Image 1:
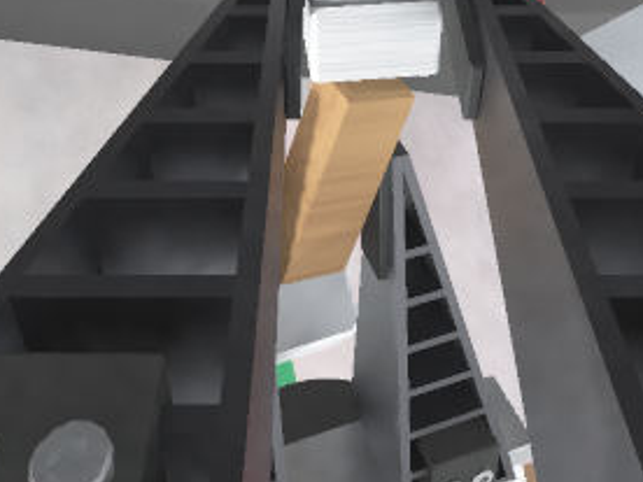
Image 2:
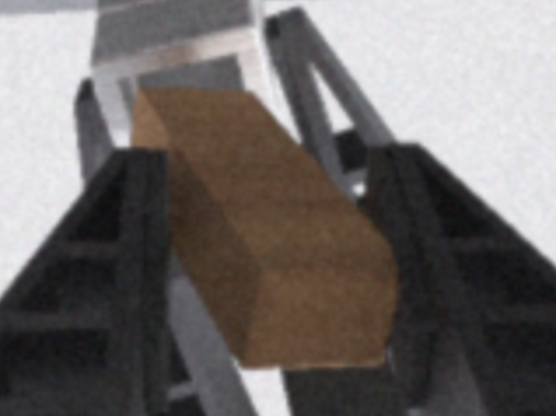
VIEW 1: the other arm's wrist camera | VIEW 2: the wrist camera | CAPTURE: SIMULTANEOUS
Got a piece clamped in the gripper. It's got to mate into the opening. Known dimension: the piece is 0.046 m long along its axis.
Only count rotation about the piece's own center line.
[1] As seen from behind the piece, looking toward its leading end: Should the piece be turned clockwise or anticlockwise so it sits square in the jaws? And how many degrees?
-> anticlockwise, 10 degrees

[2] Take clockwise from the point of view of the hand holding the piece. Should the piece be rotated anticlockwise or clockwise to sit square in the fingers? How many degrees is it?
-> anticlockwise, 10 degrees
